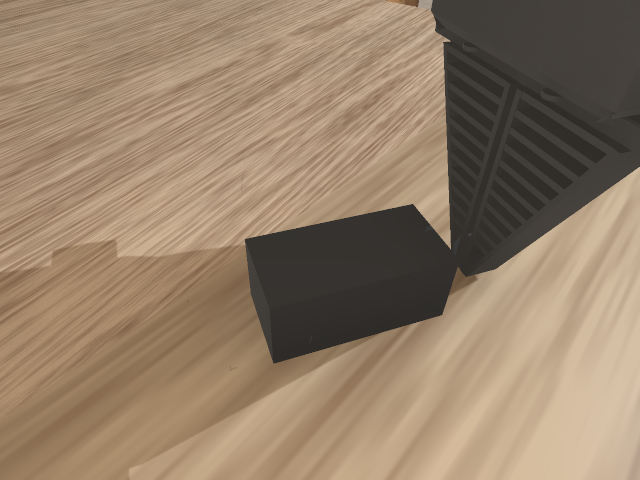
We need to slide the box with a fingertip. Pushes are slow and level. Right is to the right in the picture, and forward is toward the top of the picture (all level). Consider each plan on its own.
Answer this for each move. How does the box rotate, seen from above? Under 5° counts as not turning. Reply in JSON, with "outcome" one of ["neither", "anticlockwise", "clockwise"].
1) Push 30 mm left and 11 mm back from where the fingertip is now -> {"outcome": "neither"}
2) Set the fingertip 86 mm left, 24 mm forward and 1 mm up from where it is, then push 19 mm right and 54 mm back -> {"outcome": "anticlockwise"}
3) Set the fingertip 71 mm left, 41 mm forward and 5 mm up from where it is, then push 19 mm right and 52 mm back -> {"outcome": "neither"}
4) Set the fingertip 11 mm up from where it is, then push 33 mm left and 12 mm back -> {"outcome": "neither"}
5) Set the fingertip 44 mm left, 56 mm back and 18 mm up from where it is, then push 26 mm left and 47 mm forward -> {"outcome": "clockwise"}
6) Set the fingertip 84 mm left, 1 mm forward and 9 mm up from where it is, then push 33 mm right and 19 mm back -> {"outcome": "anticlockwise"}
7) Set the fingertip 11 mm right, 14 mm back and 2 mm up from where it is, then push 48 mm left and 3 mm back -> {"outcome": "neither"}
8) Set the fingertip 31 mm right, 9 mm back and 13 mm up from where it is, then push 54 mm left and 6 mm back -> {"outcome": "neither"}
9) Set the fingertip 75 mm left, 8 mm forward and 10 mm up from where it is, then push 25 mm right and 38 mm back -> {"outcome": "anticlockwise"}
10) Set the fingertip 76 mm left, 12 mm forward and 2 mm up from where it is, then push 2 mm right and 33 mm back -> {"outcome": "anticlockwise"}
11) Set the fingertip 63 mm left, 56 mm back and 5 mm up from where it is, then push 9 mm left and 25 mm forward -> {"outcome": "clockwise"}
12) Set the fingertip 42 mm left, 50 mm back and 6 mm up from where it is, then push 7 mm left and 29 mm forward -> {"outcome": "neither"}
